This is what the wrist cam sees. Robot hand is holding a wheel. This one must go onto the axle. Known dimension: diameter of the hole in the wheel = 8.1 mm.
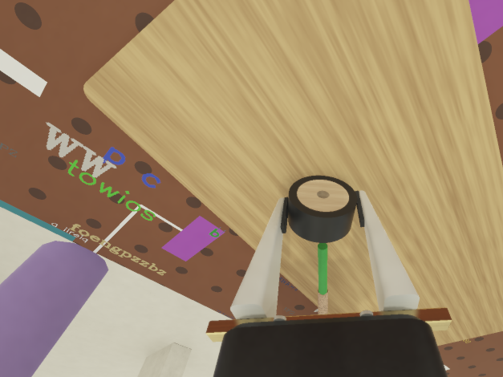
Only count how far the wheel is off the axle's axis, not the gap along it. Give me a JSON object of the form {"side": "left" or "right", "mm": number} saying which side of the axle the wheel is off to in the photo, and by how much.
{"side": "left", "mm": 2}
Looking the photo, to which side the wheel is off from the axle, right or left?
Left
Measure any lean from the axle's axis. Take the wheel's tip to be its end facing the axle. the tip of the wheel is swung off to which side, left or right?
left
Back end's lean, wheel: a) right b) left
a
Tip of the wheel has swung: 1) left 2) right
1
